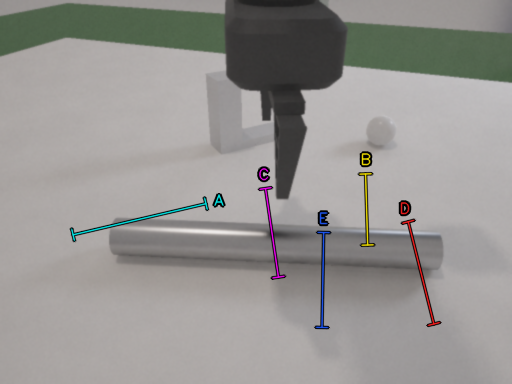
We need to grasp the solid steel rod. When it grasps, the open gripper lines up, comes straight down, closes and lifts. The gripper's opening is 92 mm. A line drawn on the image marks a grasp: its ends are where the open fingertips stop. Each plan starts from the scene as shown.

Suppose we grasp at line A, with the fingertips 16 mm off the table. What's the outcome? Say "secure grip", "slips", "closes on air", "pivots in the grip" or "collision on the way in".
slips

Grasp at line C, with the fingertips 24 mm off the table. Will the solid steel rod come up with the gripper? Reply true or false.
false

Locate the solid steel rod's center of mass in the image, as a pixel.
[272, 243]
